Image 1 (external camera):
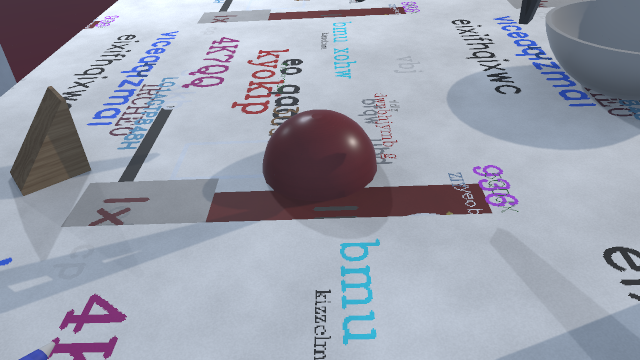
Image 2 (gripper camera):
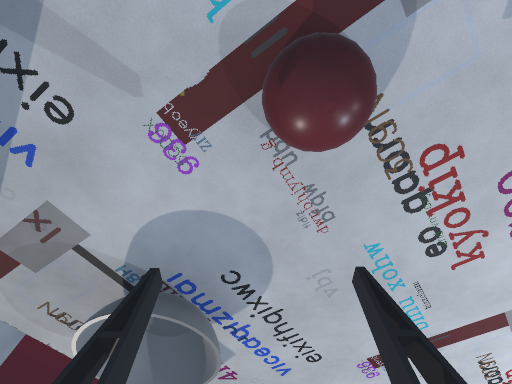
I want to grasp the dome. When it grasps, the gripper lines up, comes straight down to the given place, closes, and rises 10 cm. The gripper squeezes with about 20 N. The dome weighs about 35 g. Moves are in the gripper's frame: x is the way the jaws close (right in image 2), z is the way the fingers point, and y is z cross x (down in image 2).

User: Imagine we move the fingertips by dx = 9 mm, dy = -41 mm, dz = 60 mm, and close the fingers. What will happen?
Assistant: A finger hits the dome on the way in.

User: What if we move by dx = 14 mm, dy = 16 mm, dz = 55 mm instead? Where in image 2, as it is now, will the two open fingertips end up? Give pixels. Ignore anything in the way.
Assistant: [215, 227] and [343, 226]
